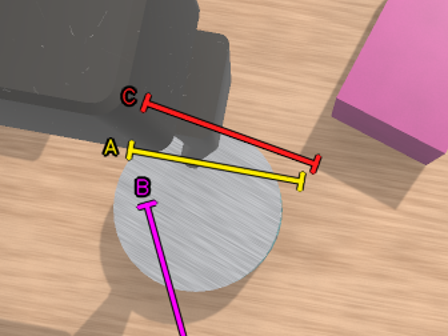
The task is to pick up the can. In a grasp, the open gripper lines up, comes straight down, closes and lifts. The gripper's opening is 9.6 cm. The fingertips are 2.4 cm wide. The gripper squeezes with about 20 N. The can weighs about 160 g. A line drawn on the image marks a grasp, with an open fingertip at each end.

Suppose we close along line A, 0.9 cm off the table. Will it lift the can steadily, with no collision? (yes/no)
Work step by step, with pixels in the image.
Open fingertips: (130, 150) and (301, 181)
Way in: clear.
The fingers overlap it by 2.6 cm from their tips.
Width at the pads: 7.9 cm
Once gripped, the pads press on it about 15° from head-on.
Weight: about 160 g
Center of mass: (202, 208), 2.5 cm horizontally from the middle of where it's gripped
The pads can hold that.
Answer: yes
